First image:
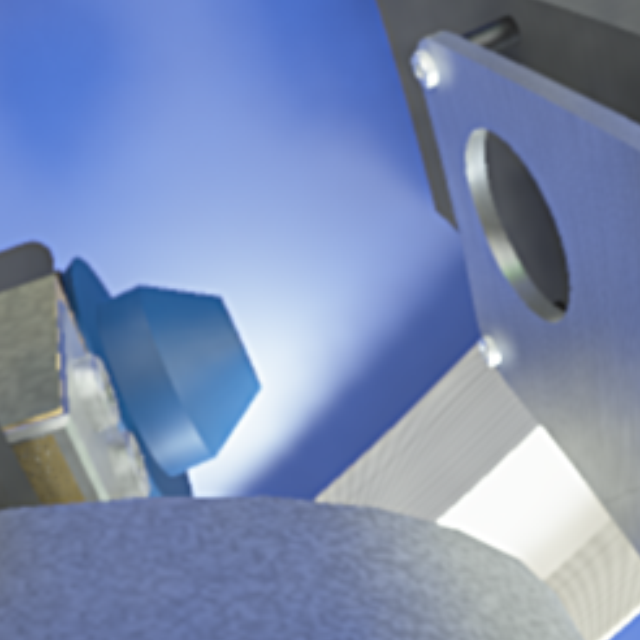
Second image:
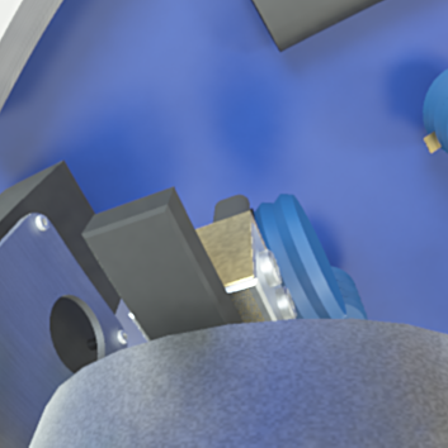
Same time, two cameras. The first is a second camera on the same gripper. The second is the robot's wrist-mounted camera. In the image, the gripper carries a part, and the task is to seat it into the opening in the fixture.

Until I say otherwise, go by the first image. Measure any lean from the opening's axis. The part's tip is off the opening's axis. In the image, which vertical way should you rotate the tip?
Down
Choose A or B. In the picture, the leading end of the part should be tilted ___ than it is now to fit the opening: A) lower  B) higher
A
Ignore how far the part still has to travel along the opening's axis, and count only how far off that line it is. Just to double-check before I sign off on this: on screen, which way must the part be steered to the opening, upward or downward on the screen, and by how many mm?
Downward, 1.0 mm
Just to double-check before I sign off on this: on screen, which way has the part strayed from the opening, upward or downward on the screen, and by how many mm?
Upward, 1.0 mm
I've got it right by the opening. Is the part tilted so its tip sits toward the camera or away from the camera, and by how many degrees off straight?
Tip toward the camera, 2°
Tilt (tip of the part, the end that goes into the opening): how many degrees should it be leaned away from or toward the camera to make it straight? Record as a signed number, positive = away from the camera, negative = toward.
2°
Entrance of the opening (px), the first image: [515, 226]
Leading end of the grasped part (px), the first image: [241, 341]
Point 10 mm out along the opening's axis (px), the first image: [456, 255]
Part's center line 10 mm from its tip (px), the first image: [176, 371]
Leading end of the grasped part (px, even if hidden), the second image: [190, 307]
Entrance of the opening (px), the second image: [78, 335]
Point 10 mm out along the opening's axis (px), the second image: [101, 329]
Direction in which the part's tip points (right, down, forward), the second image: [-0.89, 0.44, 0.15]
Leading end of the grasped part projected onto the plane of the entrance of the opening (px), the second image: [80, 338]
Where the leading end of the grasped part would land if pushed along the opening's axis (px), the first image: [514, 219]
